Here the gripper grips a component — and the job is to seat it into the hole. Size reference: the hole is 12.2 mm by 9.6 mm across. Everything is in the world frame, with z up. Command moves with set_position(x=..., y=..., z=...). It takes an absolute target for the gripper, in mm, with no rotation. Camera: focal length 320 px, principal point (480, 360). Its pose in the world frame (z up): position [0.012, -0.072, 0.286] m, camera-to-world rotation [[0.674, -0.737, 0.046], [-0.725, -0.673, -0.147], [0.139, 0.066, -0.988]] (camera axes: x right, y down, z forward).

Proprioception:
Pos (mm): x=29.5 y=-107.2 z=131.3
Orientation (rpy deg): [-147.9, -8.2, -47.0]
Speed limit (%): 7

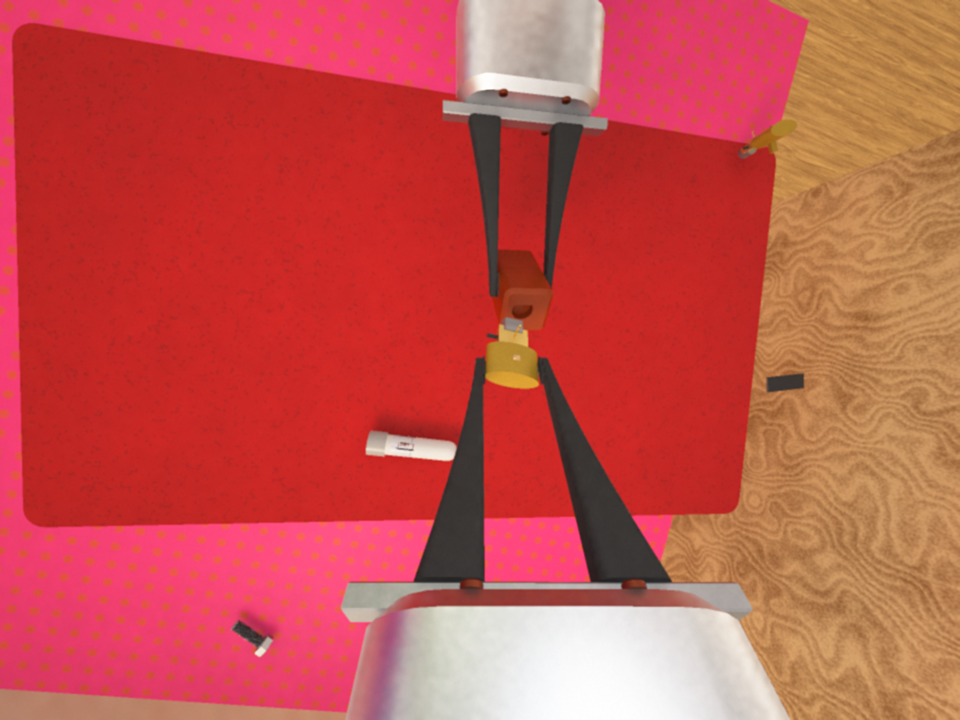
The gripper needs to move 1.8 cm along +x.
set_position(x=47.5, y=-107.2, z=131.3)
